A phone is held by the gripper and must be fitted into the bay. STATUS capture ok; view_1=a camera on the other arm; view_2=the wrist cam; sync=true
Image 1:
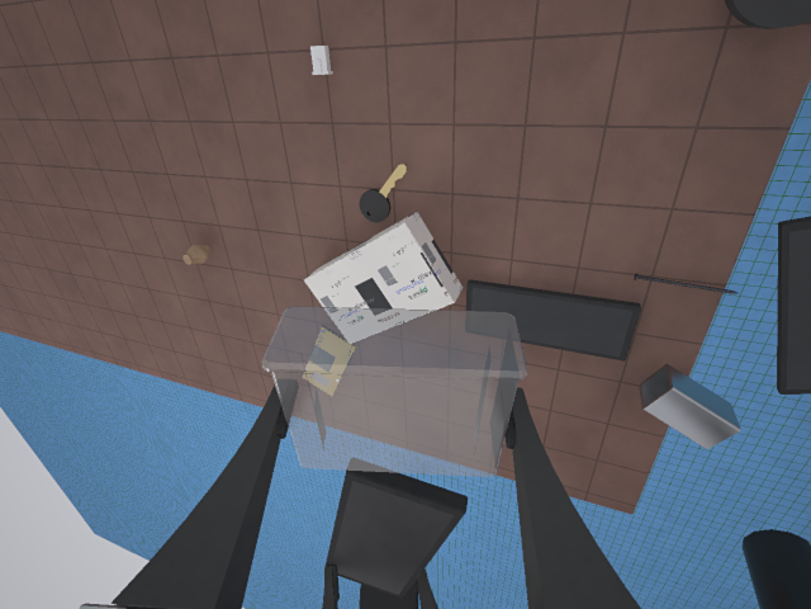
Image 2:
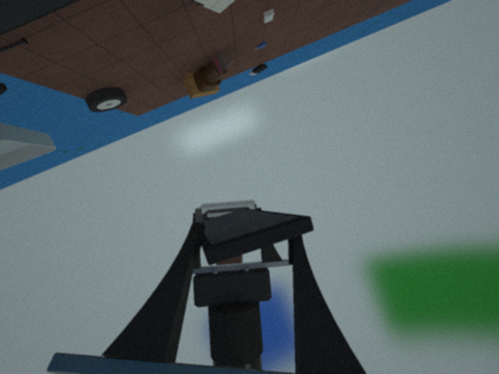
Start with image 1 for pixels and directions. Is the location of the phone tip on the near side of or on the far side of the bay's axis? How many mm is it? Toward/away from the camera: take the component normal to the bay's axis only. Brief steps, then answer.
Tip at (407, 483), bay at (399, 442)
Gap along the axis ≈ 31.4 mm
Pushed straight in, it lands at (407, 438)
Its miss has a component of 4.0 px to the far side
Scale that way ≈ 2.52 px/mm
Offset = 4.0 / 2.52 = 1.6 mm
Answer: 1.6 mm to the far side
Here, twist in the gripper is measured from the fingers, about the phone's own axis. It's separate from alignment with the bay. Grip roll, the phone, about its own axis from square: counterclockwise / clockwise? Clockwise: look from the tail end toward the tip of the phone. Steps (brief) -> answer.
Across its tip, its midline runs from (350, 464) to (465, 503)
Square in the fingers, that would run from (346, 483) to (465, 484)
So it's rolled about 18° counterclockwise
Answer: counterclockwise
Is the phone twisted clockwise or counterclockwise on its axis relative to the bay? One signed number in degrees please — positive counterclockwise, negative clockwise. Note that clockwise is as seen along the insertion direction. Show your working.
Across its tip, its midline runs from (350, 464) to (465, 503)
Matched to the bay, that would run from (347, 474) to (466, 492)
So it's rolled about 10° counterclockwise
Answer: 10
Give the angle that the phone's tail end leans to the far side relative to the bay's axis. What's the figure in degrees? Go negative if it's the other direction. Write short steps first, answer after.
Tip at (407, 483)
50 mm back along its center line: (386, 530)
If it were straight, that would be at (408, 537)
The difference has a component of 6.8 px to the far side
At about 2.22 px/mm, that's 6.8 / 2.22 = 3.1 mm
Its tail end leans asin(3.1 / 50) = 4° that way, so its tip points to the near side
Answer: 4
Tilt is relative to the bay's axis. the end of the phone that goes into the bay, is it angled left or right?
right
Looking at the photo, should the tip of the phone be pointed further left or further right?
It should be pointed further left.
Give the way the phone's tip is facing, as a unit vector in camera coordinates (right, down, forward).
[0.20, -0.73, -0.66]
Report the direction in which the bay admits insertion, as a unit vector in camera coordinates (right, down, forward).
[-0.01, -0.78, -0.63]
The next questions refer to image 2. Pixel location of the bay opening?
(226, 216)
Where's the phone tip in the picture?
(221, 219)
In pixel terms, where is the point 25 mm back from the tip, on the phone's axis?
(225, 221)
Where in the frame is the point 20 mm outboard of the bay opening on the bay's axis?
(225, 219)
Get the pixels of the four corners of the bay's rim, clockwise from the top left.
(201, 214), (251, 210), (251, 219), (201, 223)
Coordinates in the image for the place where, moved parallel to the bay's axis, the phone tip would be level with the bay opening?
(223, 215)
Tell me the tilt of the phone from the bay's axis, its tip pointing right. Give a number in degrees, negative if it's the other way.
-12
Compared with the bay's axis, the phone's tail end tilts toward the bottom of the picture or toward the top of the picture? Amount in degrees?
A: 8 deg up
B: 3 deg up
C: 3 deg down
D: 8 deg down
B
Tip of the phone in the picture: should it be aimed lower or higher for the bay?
higher
